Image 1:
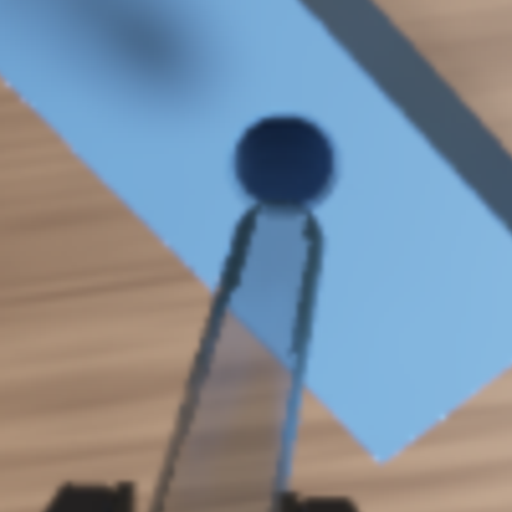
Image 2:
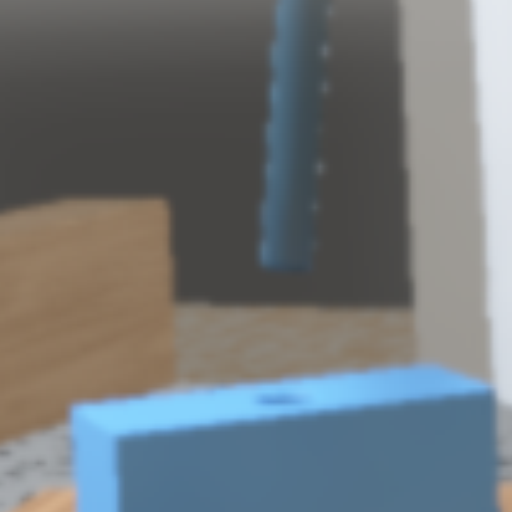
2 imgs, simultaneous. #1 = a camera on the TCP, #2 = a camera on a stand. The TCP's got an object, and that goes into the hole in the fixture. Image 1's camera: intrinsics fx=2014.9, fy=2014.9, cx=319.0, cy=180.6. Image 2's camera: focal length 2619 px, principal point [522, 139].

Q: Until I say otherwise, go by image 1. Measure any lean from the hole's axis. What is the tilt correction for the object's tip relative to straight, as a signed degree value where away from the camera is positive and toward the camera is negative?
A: -5.6°
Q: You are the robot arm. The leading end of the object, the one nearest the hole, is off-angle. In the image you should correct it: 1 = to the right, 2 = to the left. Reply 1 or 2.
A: 2
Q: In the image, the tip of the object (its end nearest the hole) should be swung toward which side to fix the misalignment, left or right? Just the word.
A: left
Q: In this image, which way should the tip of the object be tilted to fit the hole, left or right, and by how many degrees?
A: Left, 3.7 degrees
